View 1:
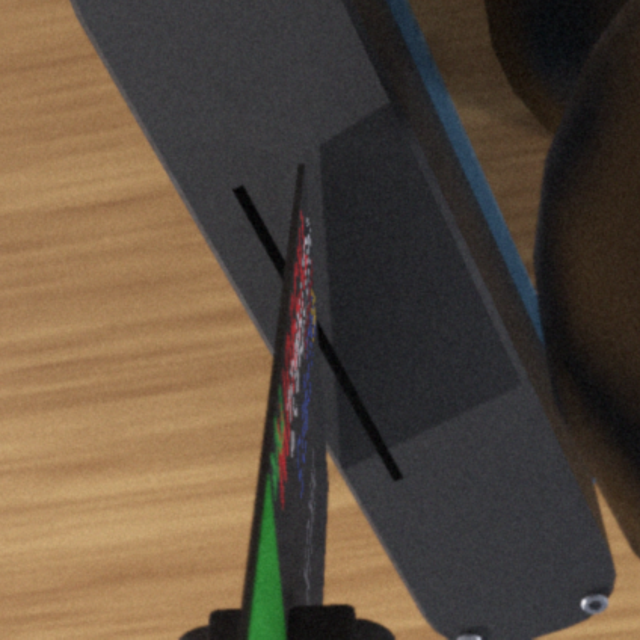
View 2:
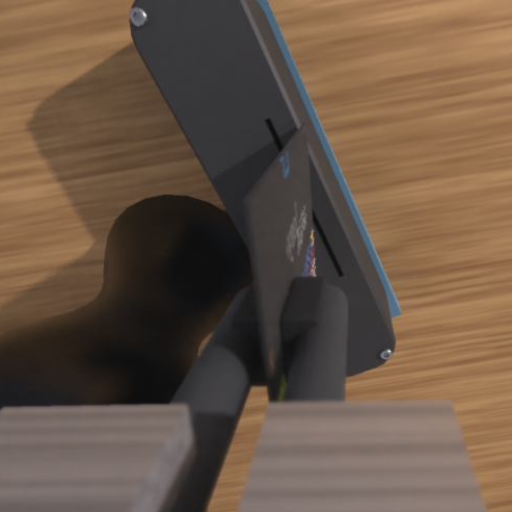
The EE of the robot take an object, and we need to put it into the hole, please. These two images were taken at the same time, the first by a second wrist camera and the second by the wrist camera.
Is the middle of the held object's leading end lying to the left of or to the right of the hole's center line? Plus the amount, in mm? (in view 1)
1.3 mm left
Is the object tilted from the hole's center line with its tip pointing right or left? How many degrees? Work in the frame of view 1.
0°
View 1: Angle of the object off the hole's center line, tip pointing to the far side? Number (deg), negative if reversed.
0
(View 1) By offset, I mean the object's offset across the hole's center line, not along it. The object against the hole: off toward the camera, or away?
toward the camera
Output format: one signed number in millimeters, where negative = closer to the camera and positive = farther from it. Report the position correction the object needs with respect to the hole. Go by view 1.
2.3
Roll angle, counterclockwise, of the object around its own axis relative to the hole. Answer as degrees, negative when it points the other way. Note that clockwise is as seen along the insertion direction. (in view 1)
-22
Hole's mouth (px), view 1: (323, 343)
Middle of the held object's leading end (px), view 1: (314, 335)
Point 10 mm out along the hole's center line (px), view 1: (321, 382)
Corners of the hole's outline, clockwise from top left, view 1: (233, 193), (245, 188), (402, 475), (392, 479)
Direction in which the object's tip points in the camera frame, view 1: [0.02, -0.47, 0.88]
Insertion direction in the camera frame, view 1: [0.02, -0.47, 0.88]
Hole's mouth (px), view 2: (307, 204)
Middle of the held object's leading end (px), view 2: (310, 212)
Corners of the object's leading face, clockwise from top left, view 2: (303, 127), (307, 127), (316, 285), (313, 285)
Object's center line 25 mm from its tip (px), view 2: (304, 240)
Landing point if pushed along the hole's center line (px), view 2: (311, 211)
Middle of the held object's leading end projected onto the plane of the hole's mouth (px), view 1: (315, 329)
